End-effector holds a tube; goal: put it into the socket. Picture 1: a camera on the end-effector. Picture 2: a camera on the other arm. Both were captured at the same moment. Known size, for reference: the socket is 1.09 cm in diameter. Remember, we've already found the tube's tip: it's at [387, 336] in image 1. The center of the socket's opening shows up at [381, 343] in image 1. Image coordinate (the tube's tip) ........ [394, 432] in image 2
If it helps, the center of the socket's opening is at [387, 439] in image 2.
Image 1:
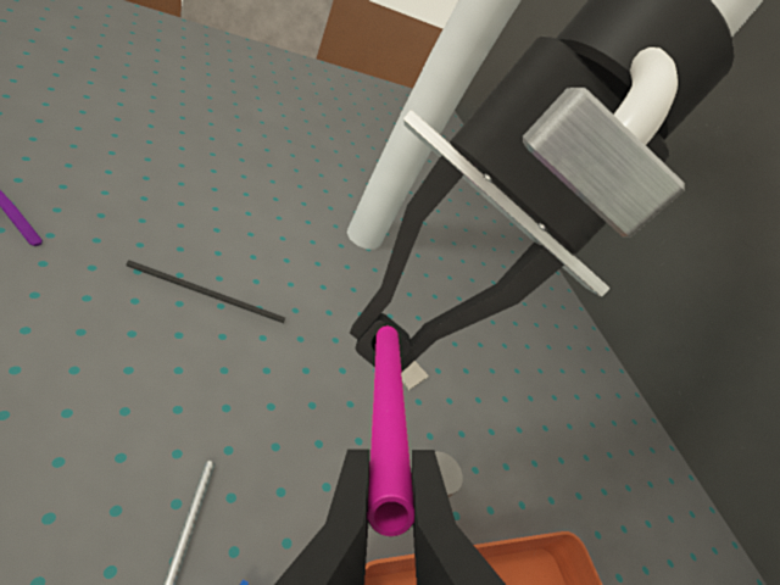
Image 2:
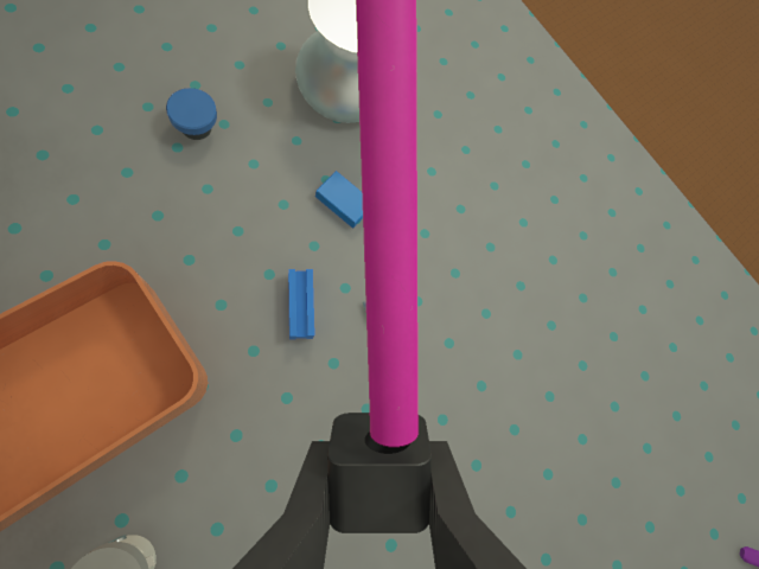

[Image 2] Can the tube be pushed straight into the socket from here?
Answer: No. Move the tube 1.4 mm left and 5.7 mm farther from the camera. Then push it straight in.
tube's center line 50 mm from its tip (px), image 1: [388, 374]
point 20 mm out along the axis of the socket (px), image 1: [381, 355]
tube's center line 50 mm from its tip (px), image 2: [389, 200]
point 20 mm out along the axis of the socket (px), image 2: [388, 360]
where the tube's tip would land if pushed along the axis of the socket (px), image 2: [394, 454]
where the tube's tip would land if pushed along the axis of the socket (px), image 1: [387, 333]
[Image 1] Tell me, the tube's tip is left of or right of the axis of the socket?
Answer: right
